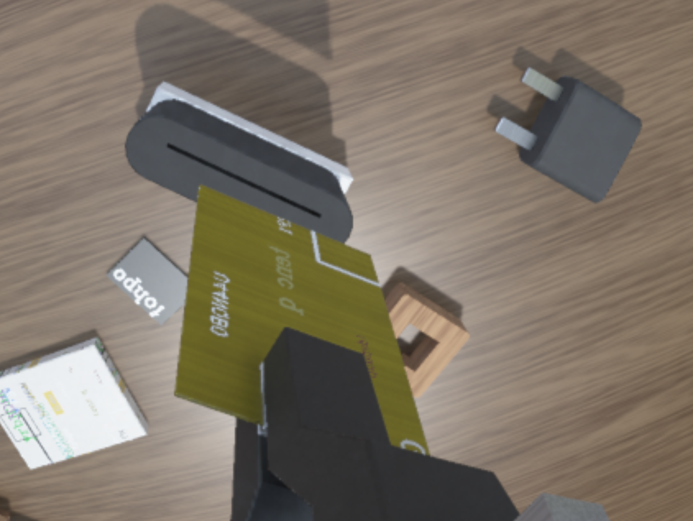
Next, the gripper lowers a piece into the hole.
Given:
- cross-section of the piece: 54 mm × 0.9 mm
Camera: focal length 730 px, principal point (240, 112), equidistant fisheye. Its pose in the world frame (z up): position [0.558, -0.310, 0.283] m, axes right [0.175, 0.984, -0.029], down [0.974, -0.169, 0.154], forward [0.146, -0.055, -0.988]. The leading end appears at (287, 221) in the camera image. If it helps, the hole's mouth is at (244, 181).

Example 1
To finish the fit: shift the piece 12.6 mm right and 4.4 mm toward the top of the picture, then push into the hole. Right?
Not yet. That move goes the wrong way. Swing the piece's rear end 11° toward the top of the picture, pivoting on its leading end. Move the piece 12.6 mm left and 4.4 mm toward the top of the picture. Then slide it straight in.
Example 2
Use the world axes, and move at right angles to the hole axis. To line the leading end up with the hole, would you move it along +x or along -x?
-x
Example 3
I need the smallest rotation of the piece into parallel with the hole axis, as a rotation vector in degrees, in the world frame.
[0, -11, 0]
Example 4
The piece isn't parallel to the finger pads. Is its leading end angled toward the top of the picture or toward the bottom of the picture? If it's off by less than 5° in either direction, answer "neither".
neither
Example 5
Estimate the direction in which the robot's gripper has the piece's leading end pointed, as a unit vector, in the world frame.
[-0.19, 0.00, -0.98]
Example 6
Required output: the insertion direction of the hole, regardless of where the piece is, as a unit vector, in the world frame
[0.00, 0.00, -1.00]
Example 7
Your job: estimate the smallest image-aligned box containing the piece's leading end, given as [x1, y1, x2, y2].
[203, 185, 366, 254]
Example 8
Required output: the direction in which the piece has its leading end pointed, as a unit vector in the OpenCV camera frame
[0.00, -0.33, 0.94]
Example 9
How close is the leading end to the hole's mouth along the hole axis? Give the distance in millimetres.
Unclear from nearly end-on: roughly 20 to 44 mm. A side view would help.
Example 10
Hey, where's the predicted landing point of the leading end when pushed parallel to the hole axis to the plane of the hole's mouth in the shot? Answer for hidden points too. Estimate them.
(284, 194)
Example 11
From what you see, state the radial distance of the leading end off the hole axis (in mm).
13.4
